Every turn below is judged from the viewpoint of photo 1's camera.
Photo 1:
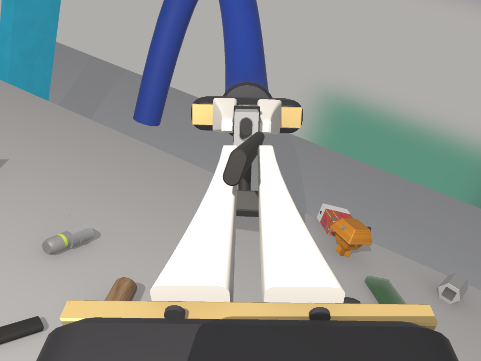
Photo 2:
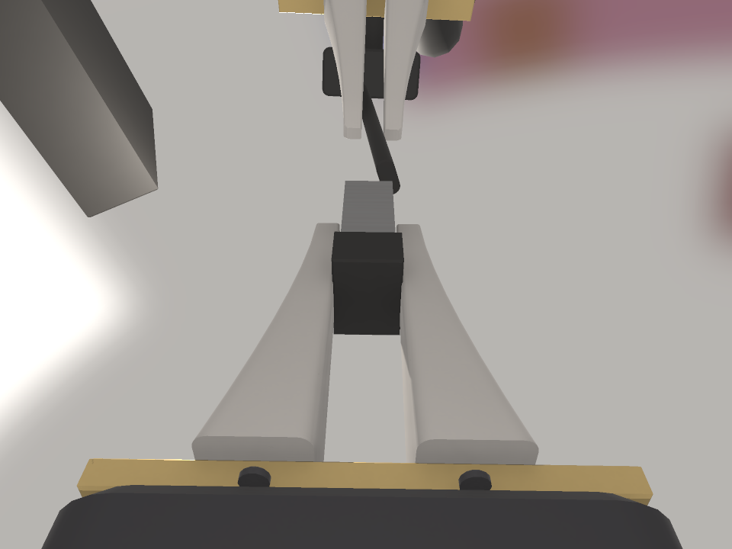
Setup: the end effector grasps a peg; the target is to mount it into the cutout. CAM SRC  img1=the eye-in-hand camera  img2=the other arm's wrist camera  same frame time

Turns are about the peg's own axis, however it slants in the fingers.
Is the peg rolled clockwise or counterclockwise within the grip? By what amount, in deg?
clockwise, 19.5 degrees
